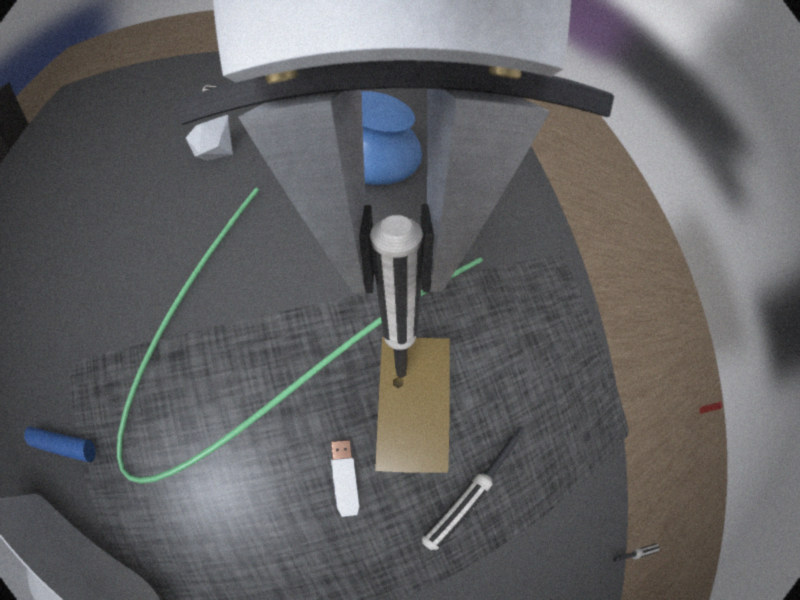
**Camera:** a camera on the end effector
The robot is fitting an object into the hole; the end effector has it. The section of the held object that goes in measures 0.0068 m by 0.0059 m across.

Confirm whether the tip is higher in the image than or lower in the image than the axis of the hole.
higher
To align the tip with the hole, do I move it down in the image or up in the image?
down
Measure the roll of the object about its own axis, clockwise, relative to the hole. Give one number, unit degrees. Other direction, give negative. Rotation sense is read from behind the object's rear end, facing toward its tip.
-3
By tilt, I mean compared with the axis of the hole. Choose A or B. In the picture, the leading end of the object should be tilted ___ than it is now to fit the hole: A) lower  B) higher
B
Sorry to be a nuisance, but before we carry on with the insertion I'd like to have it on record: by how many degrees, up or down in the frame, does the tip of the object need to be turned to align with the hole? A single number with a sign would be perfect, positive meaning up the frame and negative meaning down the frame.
+9°
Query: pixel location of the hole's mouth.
(398, 382)
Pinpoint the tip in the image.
(401, 373)
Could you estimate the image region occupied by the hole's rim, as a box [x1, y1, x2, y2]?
[393, 376, 403, 388]
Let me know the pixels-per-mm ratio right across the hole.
1.6
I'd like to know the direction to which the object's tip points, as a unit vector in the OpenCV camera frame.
[0.02, 0.54, 0.84]
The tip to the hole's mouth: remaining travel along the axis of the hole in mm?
Unclear from nearly end-on: about 6 to 26 mm. A side view would settle it.
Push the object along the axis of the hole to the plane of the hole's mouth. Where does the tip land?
(401, 376)
